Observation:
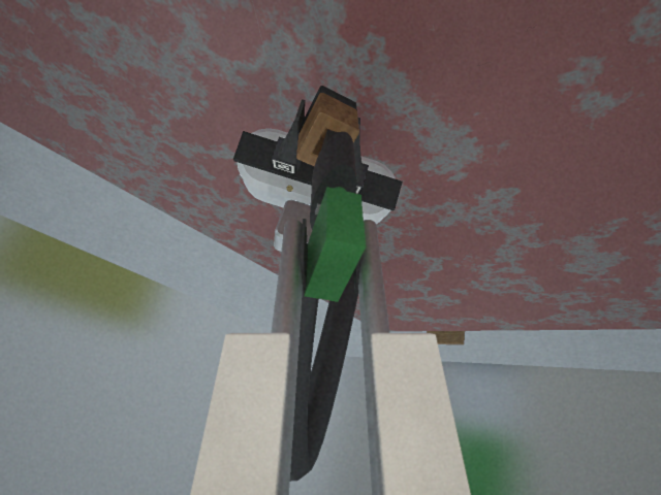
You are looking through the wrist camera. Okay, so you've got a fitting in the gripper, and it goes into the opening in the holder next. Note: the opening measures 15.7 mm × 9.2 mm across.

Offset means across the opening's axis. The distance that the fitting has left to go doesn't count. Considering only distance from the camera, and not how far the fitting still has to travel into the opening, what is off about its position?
It is too close to the camera
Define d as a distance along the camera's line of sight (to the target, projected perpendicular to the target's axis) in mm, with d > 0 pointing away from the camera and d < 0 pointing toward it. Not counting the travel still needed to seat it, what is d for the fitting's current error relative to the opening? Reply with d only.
-3.9
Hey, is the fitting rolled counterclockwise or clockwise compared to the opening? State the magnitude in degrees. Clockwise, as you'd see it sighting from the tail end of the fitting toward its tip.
Counterclockwise, 11.5 degrees
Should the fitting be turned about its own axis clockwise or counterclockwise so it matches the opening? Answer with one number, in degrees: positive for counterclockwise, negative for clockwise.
-11.5
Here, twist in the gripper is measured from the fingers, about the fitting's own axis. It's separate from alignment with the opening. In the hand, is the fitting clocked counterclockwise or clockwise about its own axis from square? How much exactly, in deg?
Clockwise, 15.9 degrees
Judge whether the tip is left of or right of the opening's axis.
Right
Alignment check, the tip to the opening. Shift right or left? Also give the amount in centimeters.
Left, 0.24 cm
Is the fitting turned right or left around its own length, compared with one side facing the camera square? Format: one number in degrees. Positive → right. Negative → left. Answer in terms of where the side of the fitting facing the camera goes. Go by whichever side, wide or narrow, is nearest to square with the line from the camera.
16.3
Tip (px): [332, 145]
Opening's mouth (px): [327, 145]
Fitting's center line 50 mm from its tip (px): [332, 212]
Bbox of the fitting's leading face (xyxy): [319, 129, 344, 159]
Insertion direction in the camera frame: [0.00, -0.72, 0.69]
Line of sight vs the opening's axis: 30.9 degrees
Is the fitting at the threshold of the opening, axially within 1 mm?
No
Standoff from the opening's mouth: 0.61 cm
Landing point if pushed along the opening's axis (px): [331, 138]
